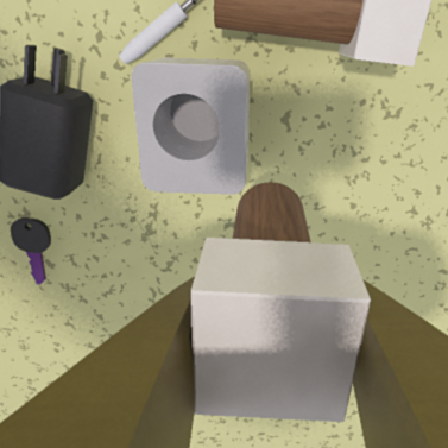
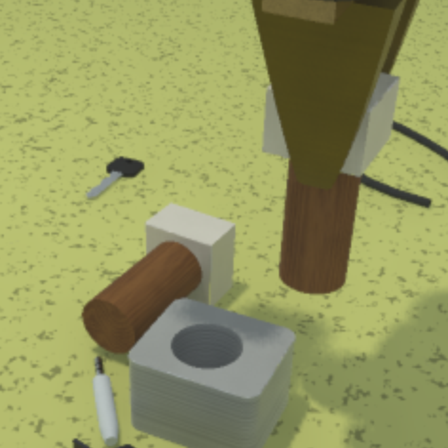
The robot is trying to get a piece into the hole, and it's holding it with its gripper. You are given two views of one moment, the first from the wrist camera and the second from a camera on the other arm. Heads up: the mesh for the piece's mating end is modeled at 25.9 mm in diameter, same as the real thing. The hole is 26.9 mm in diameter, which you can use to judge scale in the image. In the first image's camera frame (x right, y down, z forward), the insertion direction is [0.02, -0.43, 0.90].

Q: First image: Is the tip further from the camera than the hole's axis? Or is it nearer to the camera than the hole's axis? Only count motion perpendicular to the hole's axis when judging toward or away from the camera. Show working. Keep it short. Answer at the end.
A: The first image: tip at [270, 213], hole at [186, 128]
The second image: tip at [312, 275], hole at [207, 345]
Let g be the gap along the axis, d the offset away from the first image's camera, and s the offset to the right in the first image
s ≈ 40.3 mm
In the first image it looks 4.3 mm out along the axis: 0.28 g + 0.86 d - 0.42 s = 4.3
In the second image it looks 28.0 mm out along the axis: 0.78 g - 0.39 d + 0.49 s = 28.0
Solving: g = 19.7 mm, d = 18.3 mm
=> further

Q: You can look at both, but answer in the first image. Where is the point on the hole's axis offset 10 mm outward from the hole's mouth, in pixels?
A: [181, 134]

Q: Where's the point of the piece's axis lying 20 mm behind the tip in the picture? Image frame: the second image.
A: [317, 229]

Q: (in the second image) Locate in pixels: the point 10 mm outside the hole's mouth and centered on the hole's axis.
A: [207, 323]

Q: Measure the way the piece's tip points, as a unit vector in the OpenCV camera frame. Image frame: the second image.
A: [-0.09, 0.80, 0.60]

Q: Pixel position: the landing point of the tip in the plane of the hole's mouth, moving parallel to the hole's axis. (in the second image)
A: [307, 316]

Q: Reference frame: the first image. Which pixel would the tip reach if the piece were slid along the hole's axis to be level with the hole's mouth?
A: [269, 194]

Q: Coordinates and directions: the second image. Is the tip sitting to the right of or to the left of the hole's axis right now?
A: right
